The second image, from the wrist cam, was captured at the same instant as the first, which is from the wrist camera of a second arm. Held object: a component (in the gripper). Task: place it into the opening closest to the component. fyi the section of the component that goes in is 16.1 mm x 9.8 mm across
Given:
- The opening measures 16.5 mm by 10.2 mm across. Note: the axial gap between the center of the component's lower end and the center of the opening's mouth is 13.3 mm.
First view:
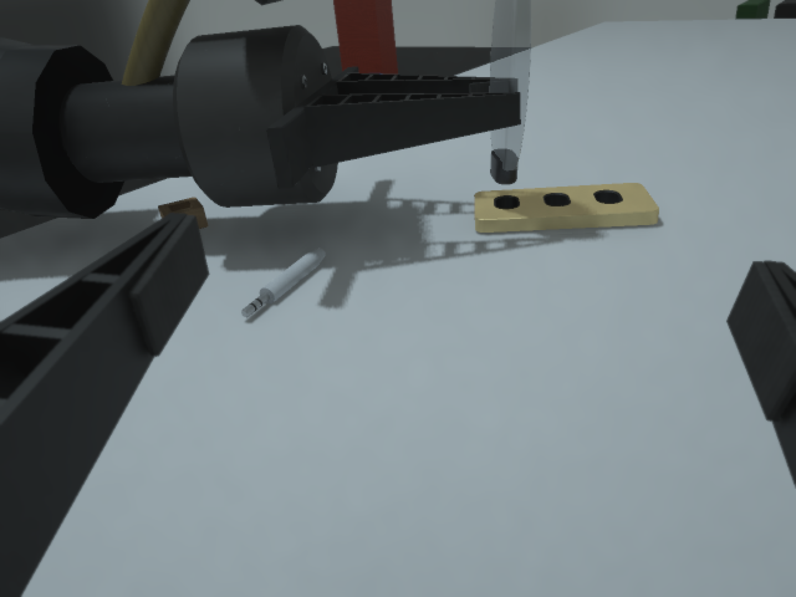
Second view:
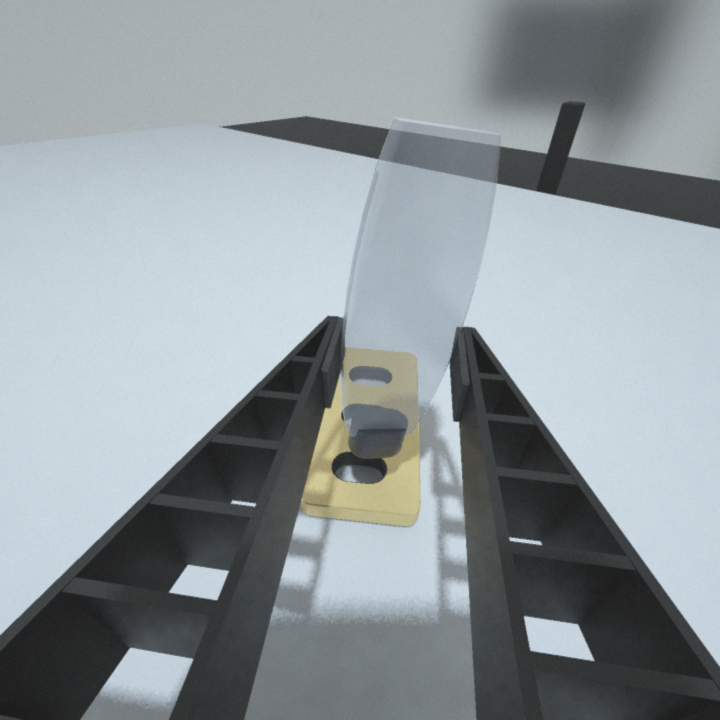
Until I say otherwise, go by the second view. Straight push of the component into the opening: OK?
Not yet. Tilt the component's back end 5.8 deg left and 3.1 deg closer to the camera, pivoting on its bottom. Roll it 14.9 deg clockwise, as seen from its back end. Shift the component 4 mm left and 2 mm farther from the camera. Then slide it straight in.

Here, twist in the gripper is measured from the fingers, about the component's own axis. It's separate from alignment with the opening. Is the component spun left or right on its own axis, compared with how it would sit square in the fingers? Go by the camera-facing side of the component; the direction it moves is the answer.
right
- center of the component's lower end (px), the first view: x=503, y=177
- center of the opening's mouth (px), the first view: x=506, y=202
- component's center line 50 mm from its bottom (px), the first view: x=509, y=61
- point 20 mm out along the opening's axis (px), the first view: x=506, y=159
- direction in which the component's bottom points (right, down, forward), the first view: [0.05, 0.82, 0.57]
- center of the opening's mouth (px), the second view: x=359, y=467
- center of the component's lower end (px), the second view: x=374, y=445
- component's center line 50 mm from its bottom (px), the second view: x=409, y=293
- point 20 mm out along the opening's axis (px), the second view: x=361, y=425
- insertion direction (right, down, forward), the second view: [-0.03, 0.78, 0.63]
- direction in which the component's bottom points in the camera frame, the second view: [-0.13, 0.80, 0.58]
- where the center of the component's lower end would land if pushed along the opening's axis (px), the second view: x=372, y=472
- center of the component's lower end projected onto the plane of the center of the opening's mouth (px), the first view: x=503, y=205

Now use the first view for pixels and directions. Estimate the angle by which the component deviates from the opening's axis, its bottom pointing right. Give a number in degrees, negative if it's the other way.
-3.5
